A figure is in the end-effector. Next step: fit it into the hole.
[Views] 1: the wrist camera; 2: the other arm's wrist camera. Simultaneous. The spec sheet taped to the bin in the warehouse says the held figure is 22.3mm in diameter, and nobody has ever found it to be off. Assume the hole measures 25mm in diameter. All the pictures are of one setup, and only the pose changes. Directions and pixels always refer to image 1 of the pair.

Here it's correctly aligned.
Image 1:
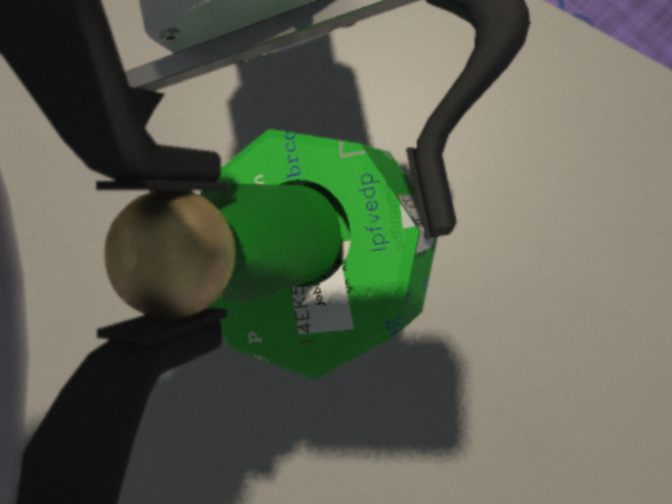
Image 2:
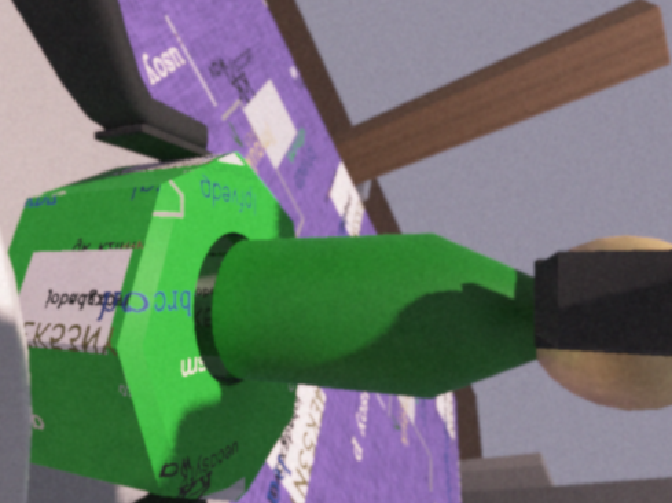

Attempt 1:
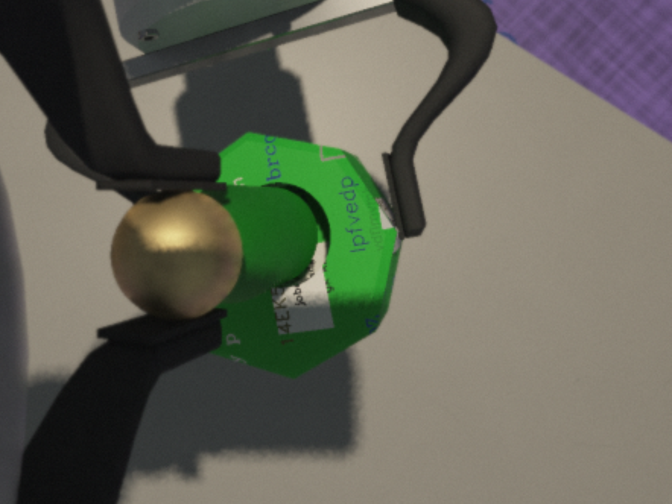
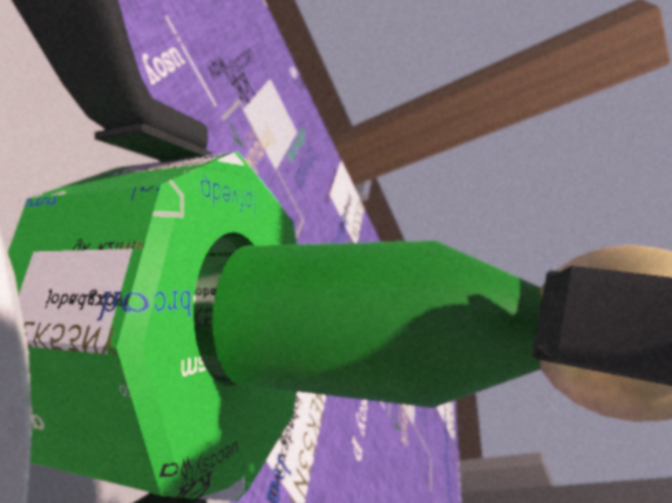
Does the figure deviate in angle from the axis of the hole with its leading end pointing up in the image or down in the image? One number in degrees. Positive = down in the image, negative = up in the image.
0
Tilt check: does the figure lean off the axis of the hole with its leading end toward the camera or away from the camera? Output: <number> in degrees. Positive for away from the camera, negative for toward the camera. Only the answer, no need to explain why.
0
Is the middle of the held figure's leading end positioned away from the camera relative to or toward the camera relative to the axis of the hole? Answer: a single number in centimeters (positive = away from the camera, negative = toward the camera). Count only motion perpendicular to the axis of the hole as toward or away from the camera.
0.10
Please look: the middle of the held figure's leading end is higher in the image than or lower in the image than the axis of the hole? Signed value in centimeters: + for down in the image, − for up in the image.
-0.04
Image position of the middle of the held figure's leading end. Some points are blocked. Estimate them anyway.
[271, 234]
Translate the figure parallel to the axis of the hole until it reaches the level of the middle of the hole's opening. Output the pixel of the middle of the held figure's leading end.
[274, 234]
